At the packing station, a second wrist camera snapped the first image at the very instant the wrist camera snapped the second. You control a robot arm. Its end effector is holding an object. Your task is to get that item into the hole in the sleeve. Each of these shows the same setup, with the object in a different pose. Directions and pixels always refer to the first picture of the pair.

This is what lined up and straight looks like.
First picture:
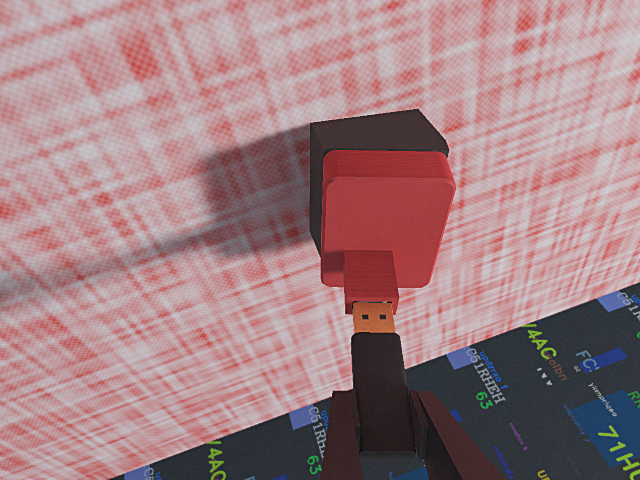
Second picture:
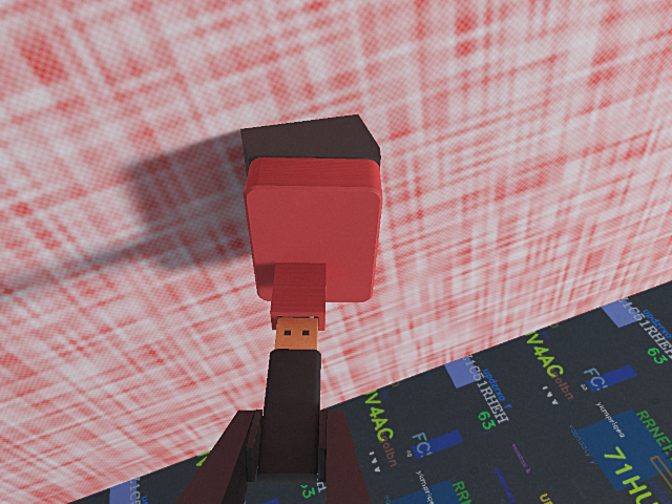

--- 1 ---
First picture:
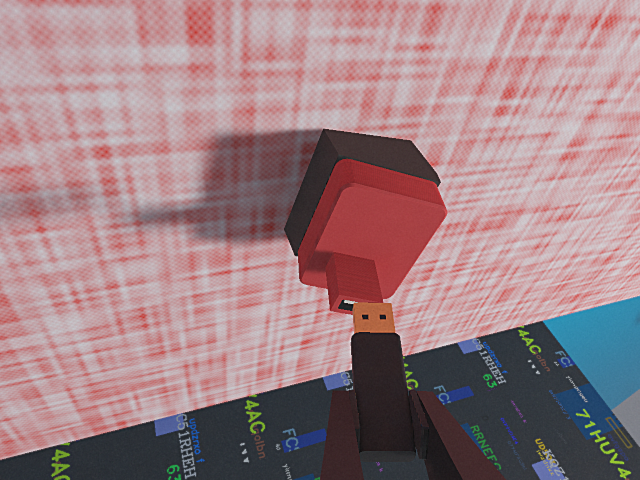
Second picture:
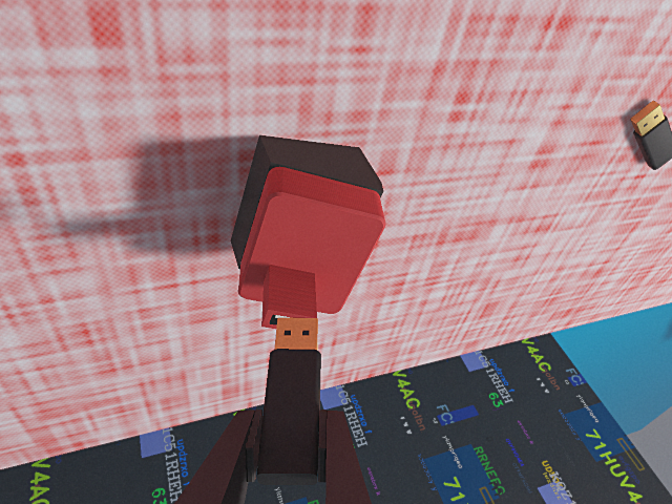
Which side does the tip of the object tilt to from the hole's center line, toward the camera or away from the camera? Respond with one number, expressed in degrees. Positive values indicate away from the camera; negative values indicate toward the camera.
-1
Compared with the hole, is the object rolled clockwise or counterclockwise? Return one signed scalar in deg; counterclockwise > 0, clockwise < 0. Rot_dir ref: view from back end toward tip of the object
+18
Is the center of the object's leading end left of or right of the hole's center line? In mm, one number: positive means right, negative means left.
+5
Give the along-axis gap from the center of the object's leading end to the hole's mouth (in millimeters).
8 mm

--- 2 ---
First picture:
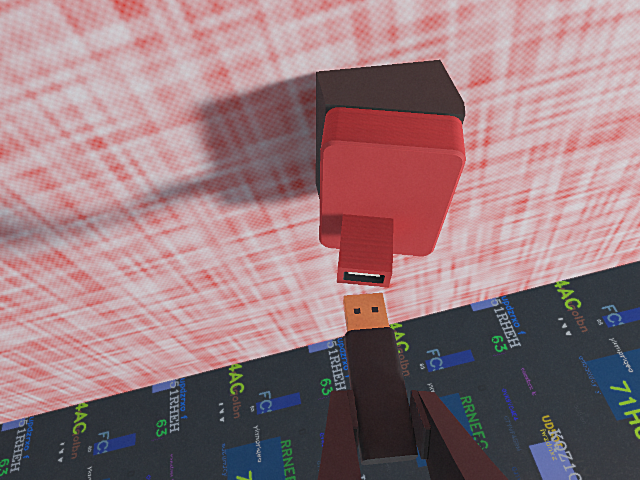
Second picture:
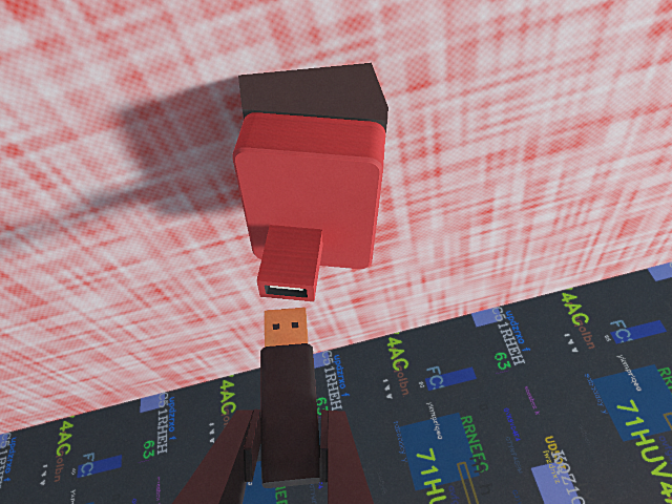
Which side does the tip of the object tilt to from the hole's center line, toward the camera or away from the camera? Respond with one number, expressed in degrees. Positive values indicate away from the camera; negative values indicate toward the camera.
-1
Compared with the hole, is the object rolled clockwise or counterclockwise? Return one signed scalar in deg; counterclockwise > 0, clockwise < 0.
0
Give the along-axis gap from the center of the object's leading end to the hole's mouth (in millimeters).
4 mm

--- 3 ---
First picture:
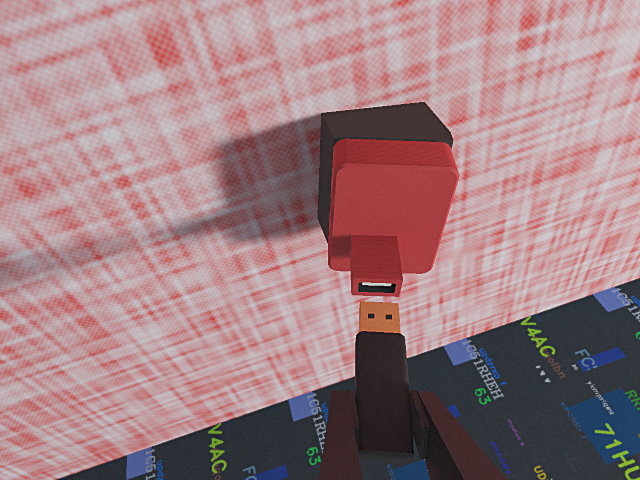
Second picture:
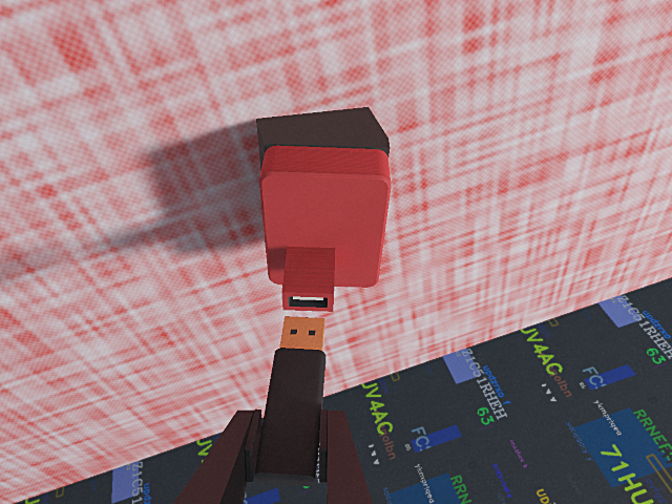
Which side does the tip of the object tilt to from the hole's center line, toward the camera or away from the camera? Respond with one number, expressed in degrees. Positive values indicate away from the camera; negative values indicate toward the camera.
0
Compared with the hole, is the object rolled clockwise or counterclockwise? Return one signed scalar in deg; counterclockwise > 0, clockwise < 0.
+1
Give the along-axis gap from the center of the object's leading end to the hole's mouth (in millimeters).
9 mm

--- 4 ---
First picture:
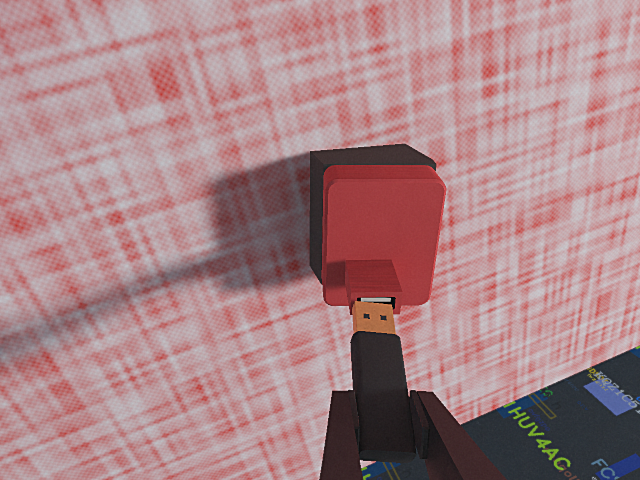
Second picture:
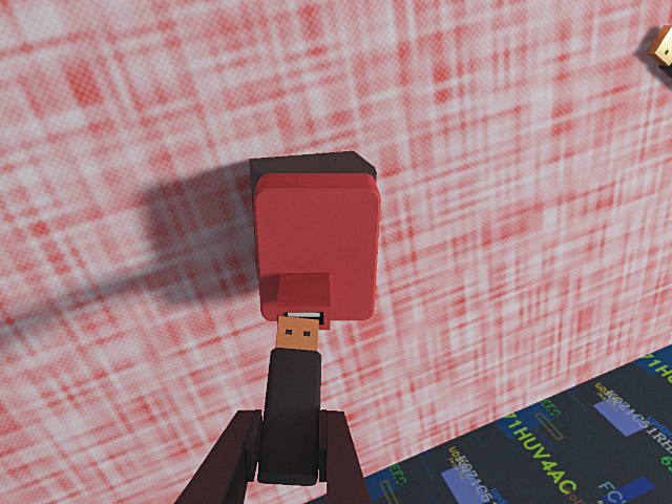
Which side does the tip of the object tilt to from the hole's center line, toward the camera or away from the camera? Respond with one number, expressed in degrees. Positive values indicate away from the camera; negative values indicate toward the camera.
-16
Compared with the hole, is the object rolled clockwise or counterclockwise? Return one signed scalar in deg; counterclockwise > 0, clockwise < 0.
-8
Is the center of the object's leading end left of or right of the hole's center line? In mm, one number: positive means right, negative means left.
-2
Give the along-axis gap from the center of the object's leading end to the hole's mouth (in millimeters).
2 mm

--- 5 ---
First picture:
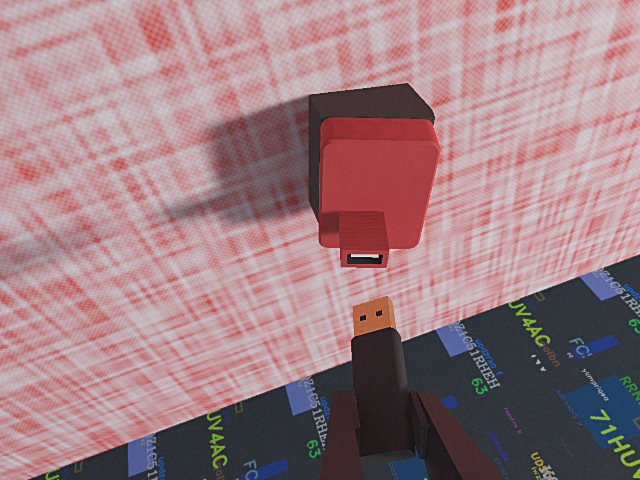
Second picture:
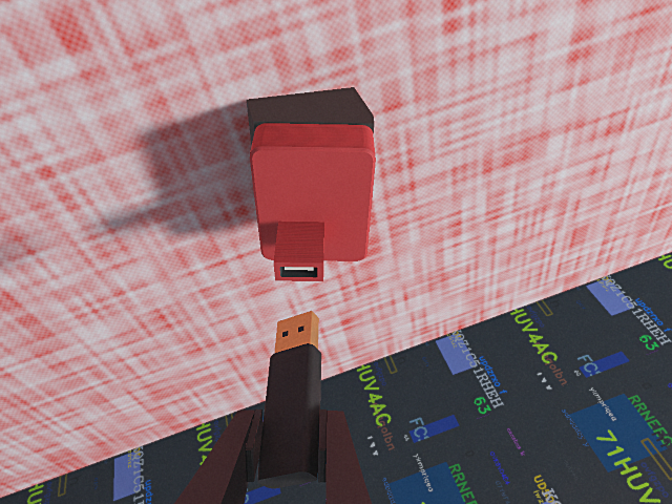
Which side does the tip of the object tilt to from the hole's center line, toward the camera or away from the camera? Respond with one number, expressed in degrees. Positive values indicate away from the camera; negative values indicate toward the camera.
-2
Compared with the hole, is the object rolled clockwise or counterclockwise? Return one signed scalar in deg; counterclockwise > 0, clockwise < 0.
+29
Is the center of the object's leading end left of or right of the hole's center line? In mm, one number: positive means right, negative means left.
+1
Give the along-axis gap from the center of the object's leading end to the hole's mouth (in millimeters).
21 mm
